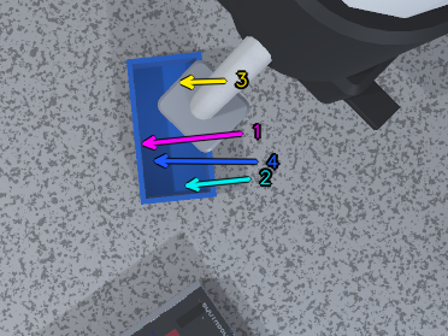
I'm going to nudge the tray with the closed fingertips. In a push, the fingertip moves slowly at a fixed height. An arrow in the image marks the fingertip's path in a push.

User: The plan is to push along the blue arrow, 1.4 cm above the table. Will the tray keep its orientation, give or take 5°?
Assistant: No
